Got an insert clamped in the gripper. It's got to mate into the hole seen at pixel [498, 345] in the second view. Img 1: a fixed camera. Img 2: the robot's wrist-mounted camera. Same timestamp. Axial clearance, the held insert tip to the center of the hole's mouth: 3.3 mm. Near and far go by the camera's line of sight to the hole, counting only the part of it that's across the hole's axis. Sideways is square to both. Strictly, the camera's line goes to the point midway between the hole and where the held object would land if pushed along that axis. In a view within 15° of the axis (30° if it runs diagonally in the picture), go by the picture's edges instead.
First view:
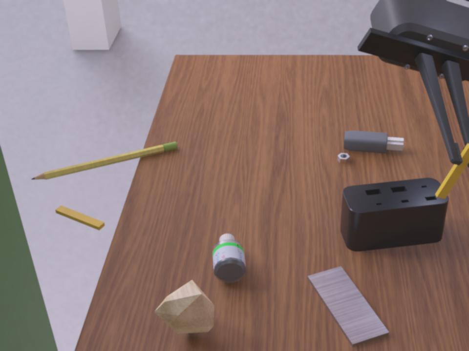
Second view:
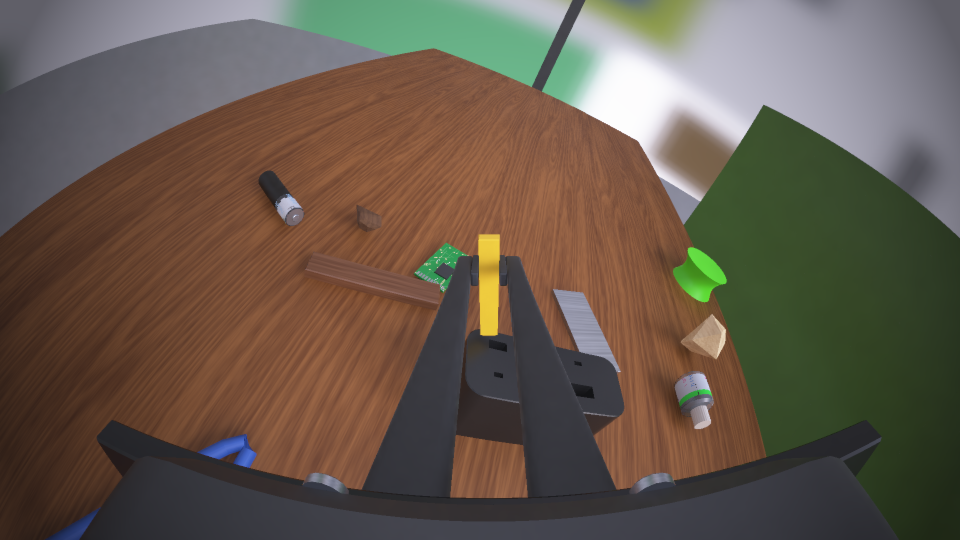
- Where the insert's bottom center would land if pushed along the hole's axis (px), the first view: [439, 200]
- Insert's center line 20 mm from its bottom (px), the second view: [489, 298]
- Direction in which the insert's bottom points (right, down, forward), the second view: [0.00, 0.79, 0.61]
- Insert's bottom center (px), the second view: [489, 332]
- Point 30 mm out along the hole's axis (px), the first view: [435, 166]
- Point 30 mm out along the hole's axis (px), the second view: [527, 300]

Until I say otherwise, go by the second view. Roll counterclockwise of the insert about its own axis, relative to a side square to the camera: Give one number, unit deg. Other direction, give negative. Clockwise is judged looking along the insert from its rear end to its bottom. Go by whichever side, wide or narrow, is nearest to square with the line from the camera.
0
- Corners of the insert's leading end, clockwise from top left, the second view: [480, 329], [497, 329], [497, 335], [480, 335]
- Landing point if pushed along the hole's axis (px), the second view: [486, 336]
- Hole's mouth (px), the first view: [430, 198]
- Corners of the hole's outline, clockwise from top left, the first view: [424, 197], [435, 195], [437, 199], [426, 200]
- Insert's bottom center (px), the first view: [439, 196]
